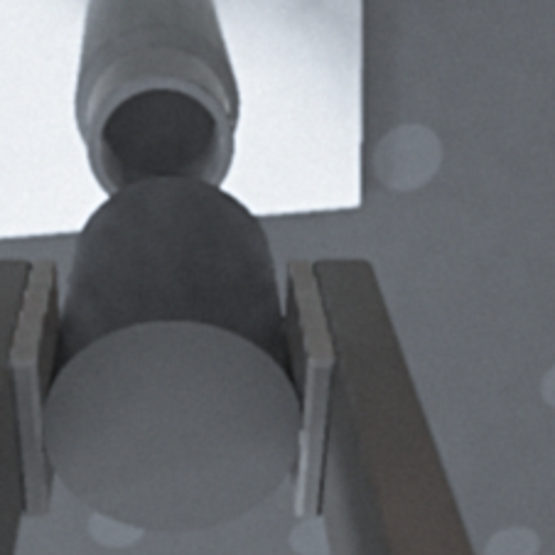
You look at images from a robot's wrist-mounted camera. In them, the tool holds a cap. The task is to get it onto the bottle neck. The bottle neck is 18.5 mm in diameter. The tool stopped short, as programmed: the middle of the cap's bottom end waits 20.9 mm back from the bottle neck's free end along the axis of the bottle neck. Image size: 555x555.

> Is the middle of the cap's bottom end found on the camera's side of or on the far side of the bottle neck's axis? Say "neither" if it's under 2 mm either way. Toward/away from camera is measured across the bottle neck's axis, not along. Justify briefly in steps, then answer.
Leading end at [172, 269], bottle neck at [160, 148]
Gap along the axis ≈ 20.9 mm
Pushed straight on, it lands at [165, 192]
Its miss has a component of 43.6 px away from the camera
Scale that way ≈ 7.6 px/mm
Offset = 43.6 / 7.6 = 5.7 mm
Answer: Far side
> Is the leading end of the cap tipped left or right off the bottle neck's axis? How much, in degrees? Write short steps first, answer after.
Leading end at [172, 269]
20 mm back along its center line: [172, 368]
If it were straight, that would be at [180, 369]
The difference has a component of 8.3 px left
At about 10.89 px/mm, that's 8.3 / 10.89 = 0.8 mm
Its rear end leans asin(0.8 / 20) = 2° that way, so its leading end points right
Answer: Right, 2°
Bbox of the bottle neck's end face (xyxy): [85, 74, 235, 218]
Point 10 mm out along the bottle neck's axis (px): [163, 180]
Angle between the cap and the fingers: 0°
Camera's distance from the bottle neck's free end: 13.0 cm
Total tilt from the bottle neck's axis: 2°
